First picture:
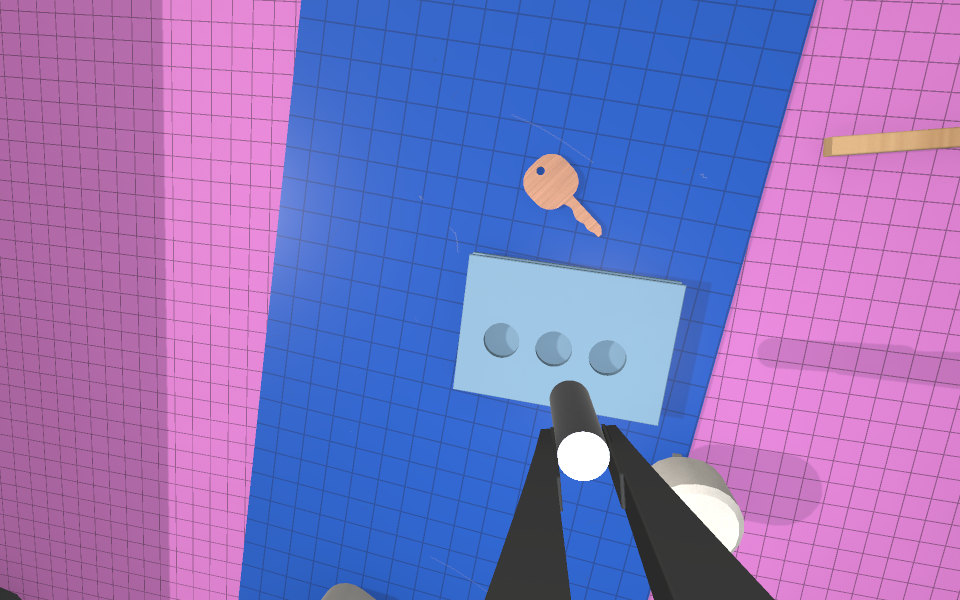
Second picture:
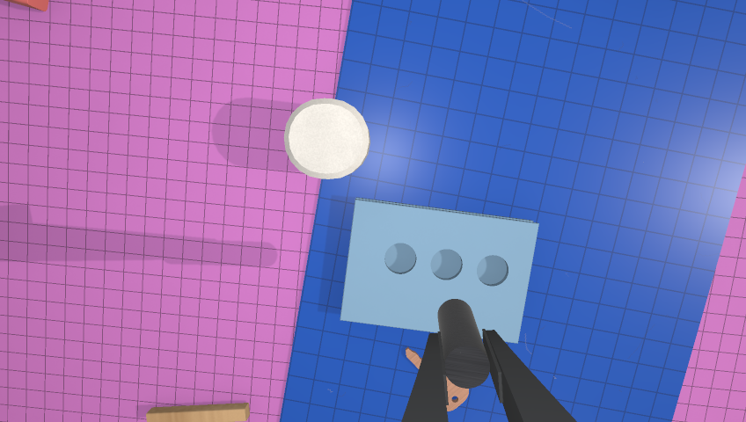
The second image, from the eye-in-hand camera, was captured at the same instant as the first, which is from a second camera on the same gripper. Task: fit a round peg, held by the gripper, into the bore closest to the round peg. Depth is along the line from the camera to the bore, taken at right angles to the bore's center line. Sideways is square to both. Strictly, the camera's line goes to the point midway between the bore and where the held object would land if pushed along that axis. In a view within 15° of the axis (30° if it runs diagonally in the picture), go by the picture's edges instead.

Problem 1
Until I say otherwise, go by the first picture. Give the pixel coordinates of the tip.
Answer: [569, 399]
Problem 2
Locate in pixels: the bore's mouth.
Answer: [553, 349]
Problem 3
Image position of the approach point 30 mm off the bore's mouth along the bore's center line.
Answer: [552, 368]
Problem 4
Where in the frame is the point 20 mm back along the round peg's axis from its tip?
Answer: [575, 422]
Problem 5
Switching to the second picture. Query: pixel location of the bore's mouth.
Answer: [446, 264]
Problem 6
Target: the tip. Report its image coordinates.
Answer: [455, 315]
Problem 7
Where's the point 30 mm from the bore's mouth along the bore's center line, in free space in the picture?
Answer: [455, 279]
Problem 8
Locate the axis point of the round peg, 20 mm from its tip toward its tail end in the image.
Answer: [459, 336]
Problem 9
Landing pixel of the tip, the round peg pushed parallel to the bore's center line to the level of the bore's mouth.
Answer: [434, 270]
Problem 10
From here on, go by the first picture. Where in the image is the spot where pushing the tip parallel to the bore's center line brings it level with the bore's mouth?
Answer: [568, 343]
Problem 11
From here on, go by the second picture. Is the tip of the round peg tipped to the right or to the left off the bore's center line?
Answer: right
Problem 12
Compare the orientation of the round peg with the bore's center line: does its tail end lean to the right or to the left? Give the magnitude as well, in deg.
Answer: left, 4°
